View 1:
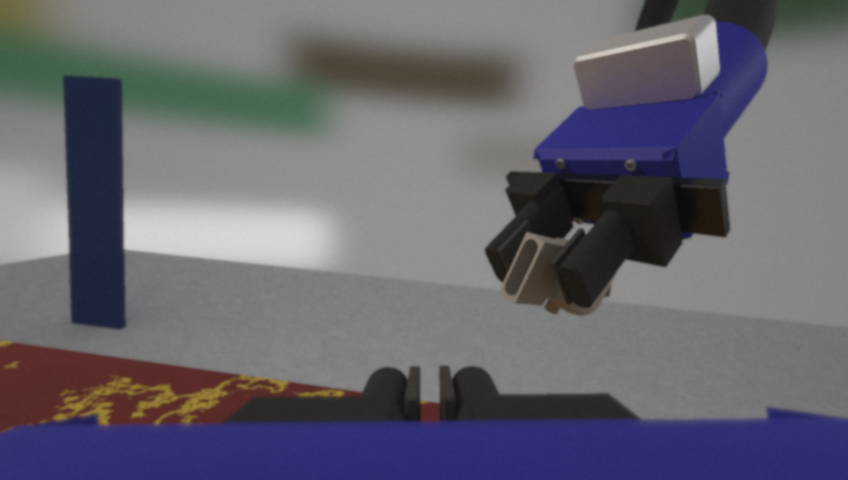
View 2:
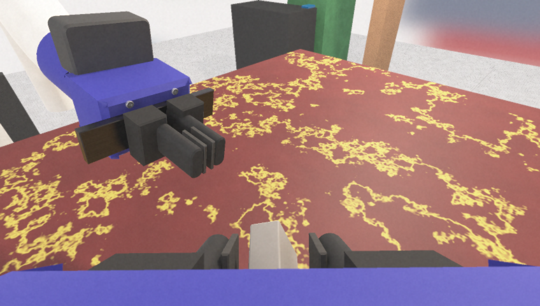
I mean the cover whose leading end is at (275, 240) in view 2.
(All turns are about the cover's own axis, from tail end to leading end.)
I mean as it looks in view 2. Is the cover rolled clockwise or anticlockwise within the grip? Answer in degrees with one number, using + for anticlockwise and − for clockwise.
+15
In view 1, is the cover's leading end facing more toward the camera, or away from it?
Toward
